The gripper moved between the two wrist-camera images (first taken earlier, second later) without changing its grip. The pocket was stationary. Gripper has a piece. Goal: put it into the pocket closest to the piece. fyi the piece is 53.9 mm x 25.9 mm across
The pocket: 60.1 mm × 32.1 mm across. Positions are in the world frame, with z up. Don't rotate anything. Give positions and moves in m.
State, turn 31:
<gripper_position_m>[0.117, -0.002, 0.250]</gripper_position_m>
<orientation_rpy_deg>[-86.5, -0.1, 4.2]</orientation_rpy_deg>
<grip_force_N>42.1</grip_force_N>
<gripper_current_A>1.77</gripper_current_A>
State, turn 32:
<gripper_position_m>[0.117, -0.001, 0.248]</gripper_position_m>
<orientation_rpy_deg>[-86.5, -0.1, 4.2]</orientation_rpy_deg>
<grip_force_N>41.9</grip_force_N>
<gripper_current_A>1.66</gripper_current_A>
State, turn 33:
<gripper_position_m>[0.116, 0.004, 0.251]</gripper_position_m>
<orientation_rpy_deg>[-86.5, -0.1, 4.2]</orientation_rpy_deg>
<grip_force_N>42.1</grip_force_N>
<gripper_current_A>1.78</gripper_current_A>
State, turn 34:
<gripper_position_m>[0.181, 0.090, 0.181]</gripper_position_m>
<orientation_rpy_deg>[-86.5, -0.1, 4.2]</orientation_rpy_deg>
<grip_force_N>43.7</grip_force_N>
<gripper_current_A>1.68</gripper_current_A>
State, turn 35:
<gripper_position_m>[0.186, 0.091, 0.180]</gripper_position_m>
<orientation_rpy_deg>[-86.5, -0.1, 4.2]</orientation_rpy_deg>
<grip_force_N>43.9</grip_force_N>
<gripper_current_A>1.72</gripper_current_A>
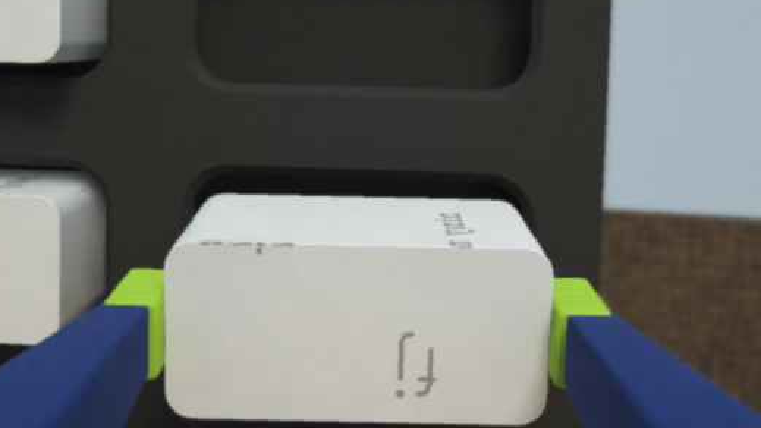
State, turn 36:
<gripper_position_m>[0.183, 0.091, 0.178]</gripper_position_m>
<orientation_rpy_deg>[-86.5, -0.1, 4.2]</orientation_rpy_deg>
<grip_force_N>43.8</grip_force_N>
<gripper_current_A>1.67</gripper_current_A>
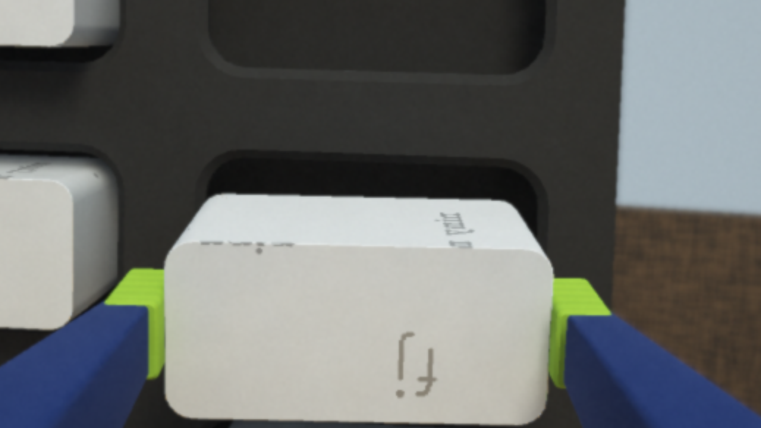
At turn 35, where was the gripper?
[0.186, 0.091, 0.180]
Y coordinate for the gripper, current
0.091
